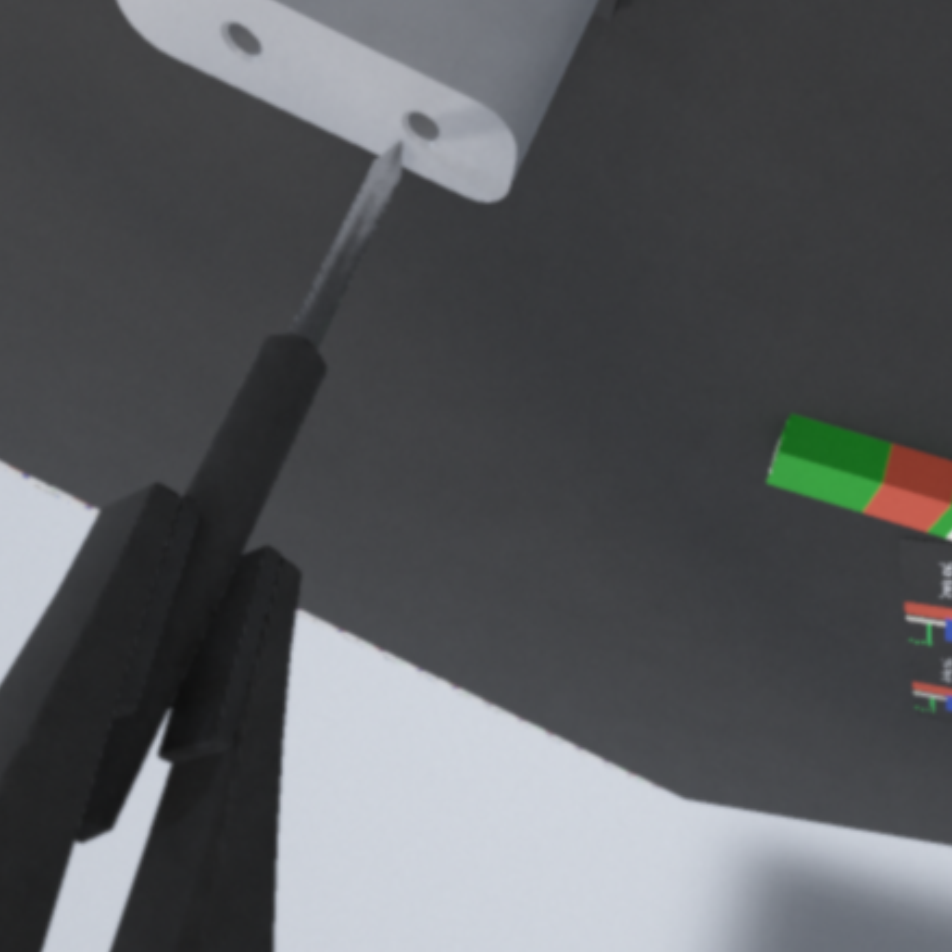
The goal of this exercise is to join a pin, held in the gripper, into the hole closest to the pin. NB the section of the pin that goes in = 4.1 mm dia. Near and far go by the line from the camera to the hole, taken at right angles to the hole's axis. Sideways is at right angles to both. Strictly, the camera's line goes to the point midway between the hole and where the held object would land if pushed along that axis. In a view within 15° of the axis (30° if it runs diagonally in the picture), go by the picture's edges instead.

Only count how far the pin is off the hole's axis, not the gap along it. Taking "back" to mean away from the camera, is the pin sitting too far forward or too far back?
too far back
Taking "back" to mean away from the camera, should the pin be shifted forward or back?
forward
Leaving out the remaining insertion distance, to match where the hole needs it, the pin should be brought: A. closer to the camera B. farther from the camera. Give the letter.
A
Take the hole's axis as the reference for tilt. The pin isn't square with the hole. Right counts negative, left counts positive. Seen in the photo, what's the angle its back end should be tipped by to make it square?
1.6°
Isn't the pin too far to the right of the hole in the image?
No
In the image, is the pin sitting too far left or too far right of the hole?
Left
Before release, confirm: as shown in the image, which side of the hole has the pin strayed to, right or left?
Left
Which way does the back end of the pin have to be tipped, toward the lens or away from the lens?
Away from the lens
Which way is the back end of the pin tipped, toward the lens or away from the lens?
Toward the lens
